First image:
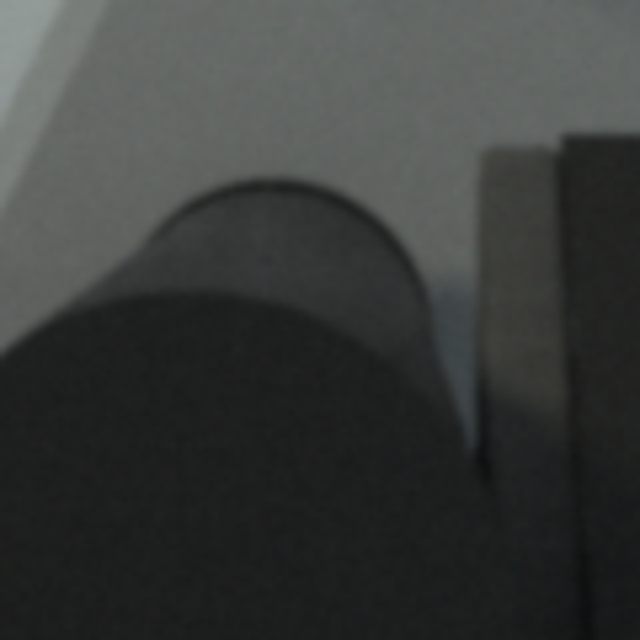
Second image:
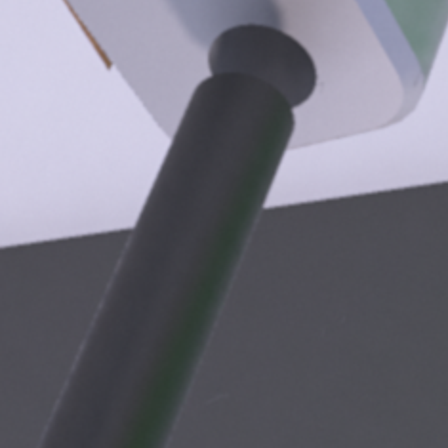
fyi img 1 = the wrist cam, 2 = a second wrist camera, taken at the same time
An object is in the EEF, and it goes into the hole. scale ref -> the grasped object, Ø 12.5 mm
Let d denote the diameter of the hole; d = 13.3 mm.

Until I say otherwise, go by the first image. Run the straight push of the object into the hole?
Yes. It's lined up and straight, so push it straight in.
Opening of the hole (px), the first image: (272, 344)
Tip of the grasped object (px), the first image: (271, 354)
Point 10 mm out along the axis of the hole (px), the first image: (268, 359)
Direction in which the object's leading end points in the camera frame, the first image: [0.00, 0.20, 0.98]
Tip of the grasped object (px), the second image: (242, 113)
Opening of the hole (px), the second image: (261, 69)
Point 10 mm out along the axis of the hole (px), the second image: (235, 132)
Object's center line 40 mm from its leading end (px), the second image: (125, 392)
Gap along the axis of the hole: 7.1 mm
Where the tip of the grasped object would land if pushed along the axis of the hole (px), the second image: (261, 69)
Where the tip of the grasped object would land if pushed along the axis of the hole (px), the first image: (274, 344)
